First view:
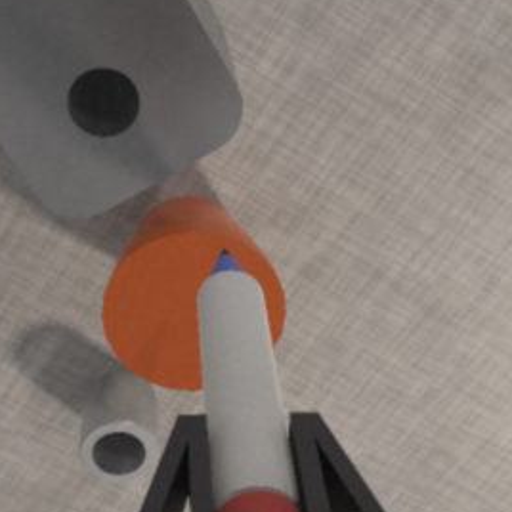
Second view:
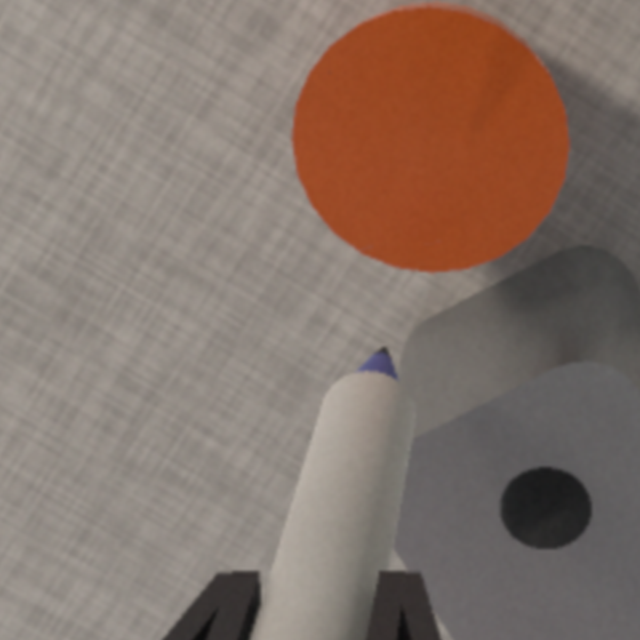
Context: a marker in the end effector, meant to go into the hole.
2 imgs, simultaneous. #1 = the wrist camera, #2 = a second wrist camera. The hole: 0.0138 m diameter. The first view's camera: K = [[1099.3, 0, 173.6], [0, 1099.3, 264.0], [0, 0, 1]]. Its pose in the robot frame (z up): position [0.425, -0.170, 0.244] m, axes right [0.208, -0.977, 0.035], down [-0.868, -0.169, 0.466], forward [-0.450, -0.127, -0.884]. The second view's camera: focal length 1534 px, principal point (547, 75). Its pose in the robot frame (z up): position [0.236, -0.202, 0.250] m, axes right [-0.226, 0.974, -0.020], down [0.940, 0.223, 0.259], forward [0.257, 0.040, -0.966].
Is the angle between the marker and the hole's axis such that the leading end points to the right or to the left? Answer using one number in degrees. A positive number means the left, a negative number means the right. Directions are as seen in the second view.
1
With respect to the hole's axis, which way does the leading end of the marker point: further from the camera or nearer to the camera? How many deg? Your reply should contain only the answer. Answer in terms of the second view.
0 degrees
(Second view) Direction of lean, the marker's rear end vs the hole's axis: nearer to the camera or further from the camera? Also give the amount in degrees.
0 degrees
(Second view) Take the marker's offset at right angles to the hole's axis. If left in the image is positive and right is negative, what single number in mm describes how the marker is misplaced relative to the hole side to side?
+26 mm
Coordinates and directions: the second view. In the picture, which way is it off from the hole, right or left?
left
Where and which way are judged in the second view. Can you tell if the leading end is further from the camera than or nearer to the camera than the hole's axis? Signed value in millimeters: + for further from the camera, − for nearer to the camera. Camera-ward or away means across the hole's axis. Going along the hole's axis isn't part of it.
-25
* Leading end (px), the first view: (224, 251)
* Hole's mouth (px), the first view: (103, 102)
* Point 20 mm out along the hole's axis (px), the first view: (101, 141)
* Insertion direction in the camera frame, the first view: [-0.03, -0.47, 0.88]
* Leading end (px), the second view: (383, 350)
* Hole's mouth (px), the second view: (545, 508)
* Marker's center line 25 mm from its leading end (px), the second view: (363, 436)
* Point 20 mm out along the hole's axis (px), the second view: (542, 586)
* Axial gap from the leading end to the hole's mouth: 7 mm
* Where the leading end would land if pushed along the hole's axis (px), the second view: (389, 329)
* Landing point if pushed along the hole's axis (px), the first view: (221, 235)
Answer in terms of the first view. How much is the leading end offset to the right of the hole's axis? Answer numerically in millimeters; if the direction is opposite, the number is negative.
21
